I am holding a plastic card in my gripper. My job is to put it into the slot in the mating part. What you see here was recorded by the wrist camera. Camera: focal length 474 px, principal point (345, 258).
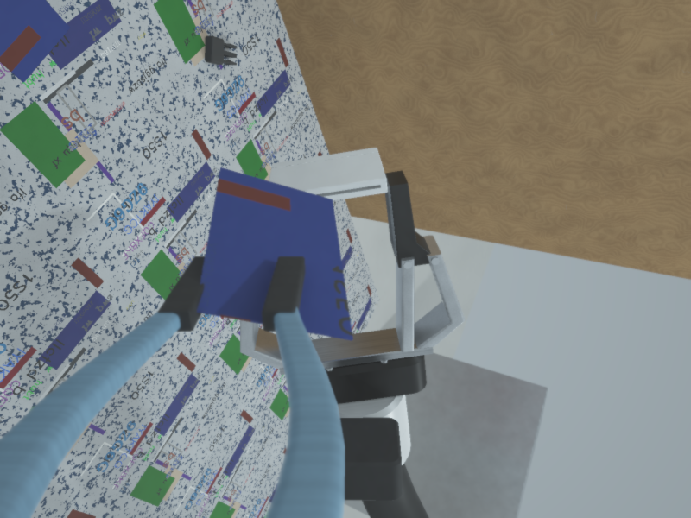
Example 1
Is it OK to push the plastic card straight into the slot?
Not yet. Tilt the plastic card's tail end 4 deg left and 8 deg toward the camera, pivoting on its tip. Twist it 30 deg counterclockwise, as seen from its tail end. Shift the plastic card 24 mm right and 10 mm away from the camera. Then slide it straight in.

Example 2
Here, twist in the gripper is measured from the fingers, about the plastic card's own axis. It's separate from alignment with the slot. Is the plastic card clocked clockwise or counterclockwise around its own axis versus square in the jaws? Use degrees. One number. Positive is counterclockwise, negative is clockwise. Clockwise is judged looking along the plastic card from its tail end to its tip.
-23

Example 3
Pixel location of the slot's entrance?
(326, 194)

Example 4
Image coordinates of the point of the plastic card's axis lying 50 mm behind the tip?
(278, 255)

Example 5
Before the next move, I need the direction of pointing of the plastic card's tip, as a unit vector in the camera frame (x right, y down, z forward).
[-0.10, -0.66, 0.74]

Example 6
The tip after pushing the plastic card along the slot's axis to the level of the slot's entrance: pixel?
(280, 172)

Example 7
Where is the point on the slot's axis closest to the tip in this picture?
(327, 206)
